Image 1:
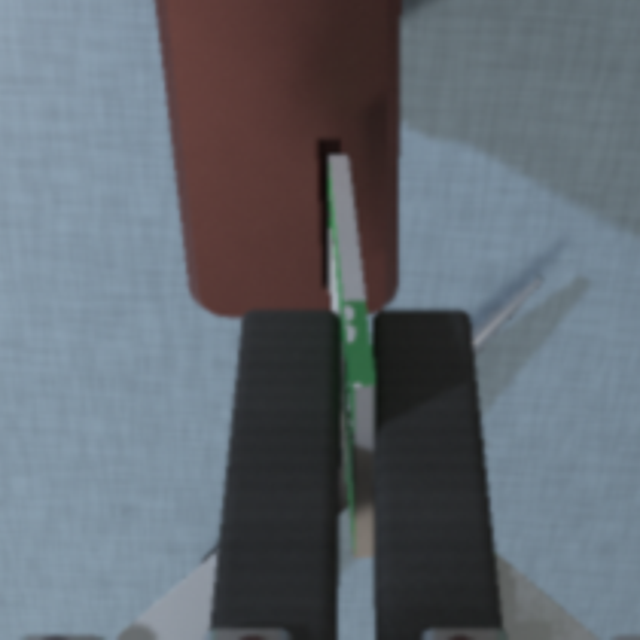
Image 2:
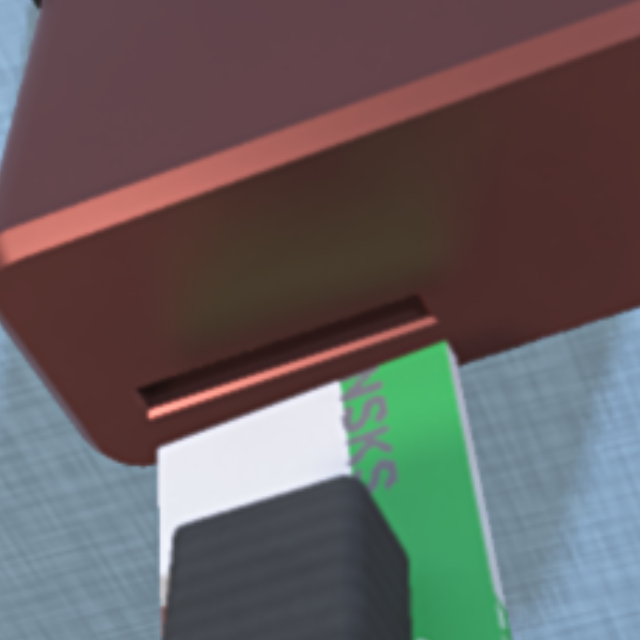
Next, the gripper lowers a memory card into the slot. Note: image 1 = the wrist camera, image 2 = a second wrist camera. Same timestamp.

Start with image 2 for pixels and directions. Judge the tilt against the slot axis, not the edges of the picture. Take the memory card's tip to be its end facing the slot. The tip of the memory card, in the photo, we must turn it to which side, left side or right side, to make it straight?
right
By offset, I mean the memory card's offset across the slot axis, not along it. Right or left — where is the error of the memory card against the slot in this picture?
Right
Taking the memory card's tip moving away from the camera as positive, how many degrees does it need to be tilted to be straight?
3°
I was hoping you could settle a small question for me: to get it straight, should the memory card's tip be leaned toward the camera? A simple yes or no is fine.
No
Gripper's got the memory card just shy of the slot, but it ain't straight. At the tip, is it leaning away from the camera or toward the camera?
Toward
